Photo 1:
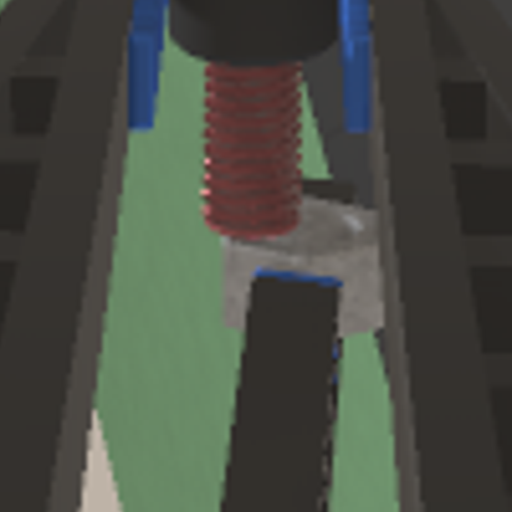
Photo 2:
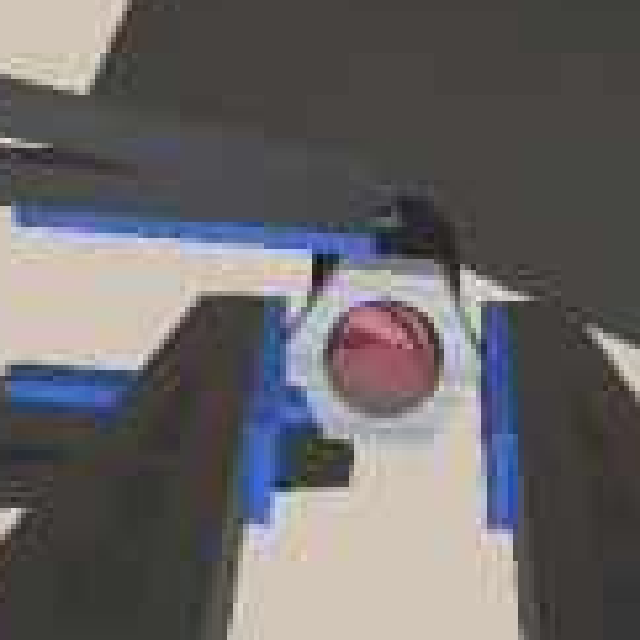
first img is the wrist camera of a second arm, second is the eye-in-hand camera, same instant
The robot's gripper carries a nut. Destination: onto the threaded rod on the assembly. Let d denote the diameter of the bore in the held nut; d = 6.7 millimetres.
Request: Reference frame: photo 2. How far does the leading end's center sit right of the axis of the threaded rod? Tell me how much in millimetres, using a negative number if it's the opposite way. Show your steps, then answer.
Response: Leading end at [384, 338], threaded rod at [380, 391]
Gap along the axis ≈ 0.2 mm
Pushed straight on, it lands at [384, 337]
Its miss has a component of 3.7 px right
Scale that way ≈ 17.55 px/mm
Offset = 3.7 / 17.55 = 0.2 mm
Final answer: 0.2

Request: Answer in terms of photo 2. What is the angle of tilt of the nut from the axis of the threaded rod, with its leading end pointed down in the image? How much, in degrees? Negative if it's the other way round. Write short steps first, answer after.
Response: Leading end at [384, 338]
10 mm back along its center line: [382, 379]
If it were straight, that would be at [382, 379]
The difference has a component of 0.0 px down in the image
At about 18.25 px/mm, that's 0.0 / 18.25 = 0.0 mm
Its tail end leans asin(0.0 / 10) = 0° that way
Final answer: 0

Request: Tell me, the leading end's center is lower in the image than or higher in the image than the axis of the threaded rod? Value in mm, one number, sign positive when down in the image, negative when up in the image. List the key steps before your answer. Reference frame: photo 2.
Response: Leading end at [384, 338], threaded rod at [380, 391]
Gap along the axis ≈ 0.2 mm
Pushed straight on, it lands at [384, 337]
Its miss has a component of 53.8 px up in the image
Scale that way ≈ 17.13 px/mm
Offset = 53.8 / 17.13 = 3.1 mm
Final answer: -3.1
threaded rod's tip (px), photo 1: [251, 222]
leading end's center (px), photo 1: [304, 226]
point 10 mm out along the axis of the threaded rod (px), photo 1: [250, 383]
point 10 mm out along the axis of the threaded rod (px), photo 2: [378, 436]
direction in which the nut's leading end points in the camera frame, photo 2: [0.05, -0.15, 0.99]
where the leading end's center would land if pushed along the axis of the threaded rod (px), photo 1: [304, 223]

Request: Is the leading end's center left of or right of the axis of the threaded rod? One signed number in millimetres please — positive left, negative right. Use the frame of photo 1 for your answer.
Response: -3.1

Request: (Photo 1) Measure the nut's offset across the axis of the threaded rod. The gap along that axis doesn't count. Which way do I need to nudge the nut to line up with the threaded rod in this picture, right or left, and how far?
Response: Left, 3.1 mm
